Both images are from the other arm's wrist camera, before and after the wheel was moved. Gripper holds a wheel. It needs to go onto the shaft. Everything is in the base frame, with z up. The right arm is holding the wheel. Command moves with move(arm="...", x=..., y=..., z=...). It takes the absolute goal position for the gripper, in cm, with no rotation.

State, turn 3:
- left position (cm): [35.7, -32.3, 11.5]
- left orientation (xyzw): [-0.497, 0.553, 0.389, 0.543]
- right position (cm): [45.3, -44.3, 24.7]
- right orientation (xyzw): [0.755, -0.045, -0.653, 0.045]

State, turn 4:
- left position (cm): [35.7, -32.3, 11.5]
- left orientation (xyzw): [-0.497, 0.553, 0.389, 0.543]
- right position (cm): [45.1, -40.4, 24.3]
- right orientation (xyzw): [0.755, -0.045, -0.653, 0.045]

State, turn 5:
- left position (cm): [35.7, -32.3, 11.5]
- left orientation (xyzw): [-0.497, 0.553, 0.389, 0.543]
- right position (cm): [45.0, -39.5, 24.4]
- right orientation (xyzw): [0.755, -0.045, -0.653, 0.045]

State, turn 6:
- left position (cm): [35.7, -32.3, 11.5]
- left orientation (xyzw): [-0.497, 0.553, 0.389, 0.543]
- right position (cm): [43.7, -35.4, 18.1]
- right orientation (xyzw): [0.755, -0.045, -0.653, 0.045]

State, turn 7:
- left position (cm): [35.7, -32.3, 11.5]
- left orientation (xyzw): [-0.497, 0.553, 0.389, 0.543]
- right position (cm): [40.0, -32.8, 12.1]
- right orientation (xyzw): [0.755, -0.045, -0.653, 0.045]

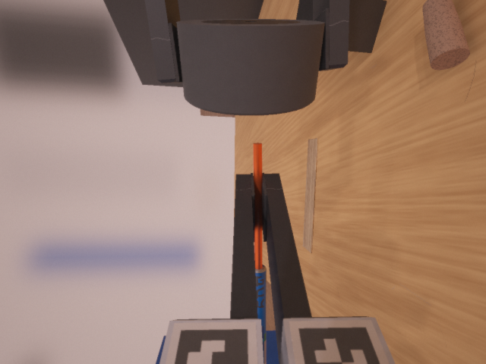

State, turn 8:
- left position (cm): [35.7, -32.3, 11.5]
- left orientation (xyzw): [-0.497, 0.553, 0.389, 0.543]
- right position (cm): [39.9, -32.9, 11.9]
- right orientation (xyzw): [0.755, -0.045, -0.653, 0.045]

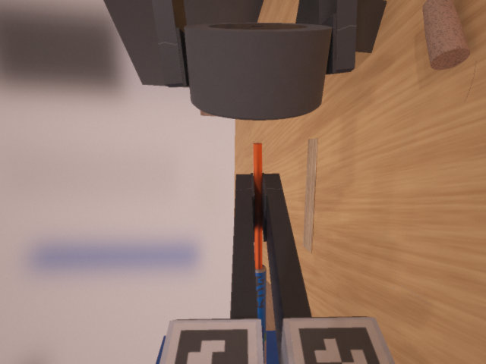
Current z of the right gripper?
11.9 cm
